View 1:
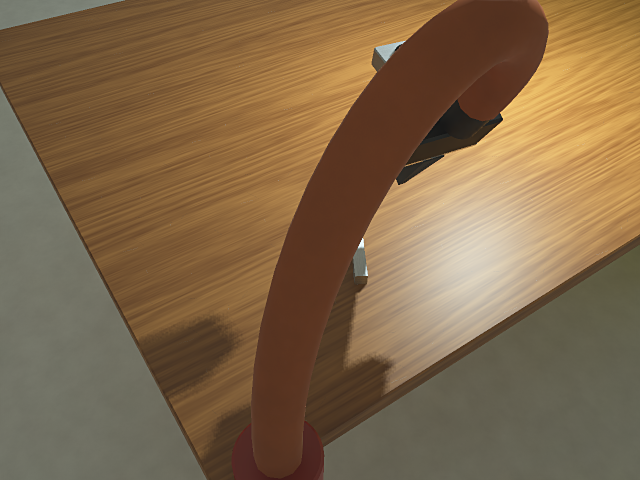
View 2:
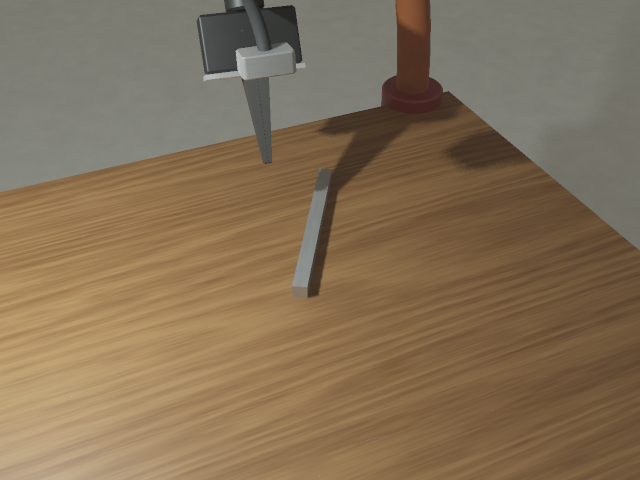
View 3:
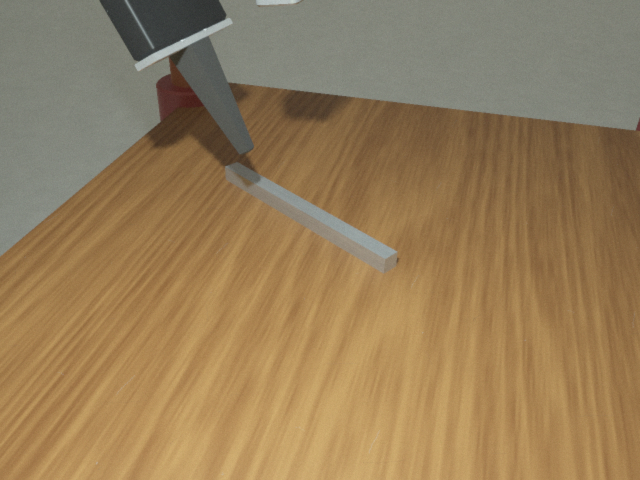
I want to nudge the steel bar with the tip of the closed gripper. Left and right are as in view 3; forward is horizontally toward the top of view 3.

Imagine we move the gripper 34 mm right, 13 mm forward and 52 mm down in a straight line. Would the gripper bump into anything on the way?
No.
